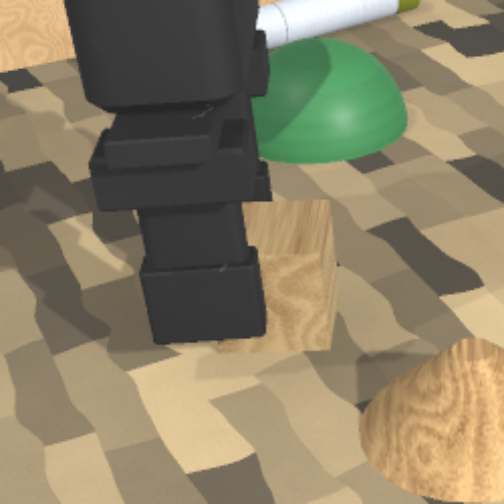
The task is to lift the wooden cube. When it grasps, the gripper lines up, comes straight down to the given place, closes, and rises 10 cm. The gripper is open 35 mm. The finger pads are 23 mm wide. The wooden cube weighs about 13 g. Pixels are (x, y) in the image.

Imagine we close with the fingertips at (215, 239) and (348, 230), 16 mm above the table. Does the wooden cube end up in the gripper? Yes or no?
Yes
